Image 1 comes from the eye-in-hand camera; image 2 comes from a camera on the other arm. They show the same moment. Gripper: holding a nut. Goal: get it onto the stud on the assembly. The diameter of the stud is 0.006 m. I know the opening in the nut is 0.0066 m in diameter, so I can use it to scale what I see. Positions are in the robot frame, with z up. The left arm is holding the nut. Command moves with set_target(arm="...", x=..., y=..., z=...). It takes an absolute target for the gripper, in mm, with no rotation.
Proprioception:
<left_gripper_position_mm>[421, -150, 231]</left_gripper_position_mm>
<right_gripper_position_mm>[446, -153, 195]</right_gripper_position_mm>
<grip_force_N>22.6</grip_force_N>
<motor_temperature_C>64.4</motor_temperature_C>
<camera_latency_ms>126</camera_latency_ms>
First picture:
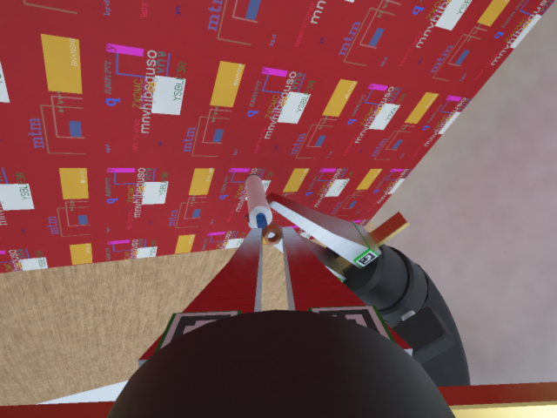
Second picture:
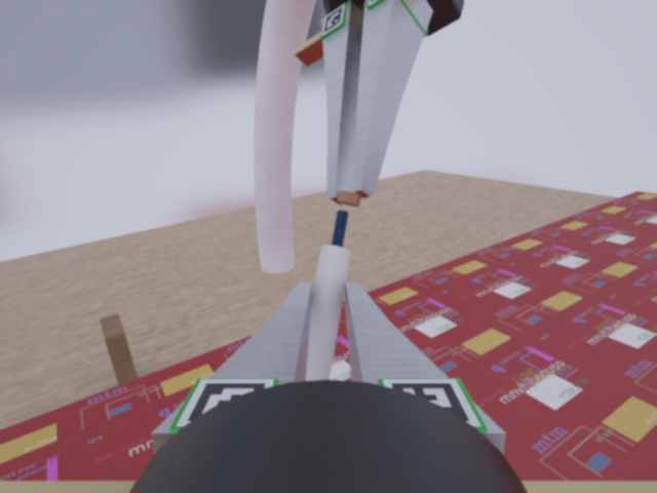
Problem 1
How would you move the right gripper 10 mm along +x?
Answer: set_target(arm="right", x=456, y=-153, z=195)
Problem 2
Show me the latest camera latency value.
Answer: 126 ms
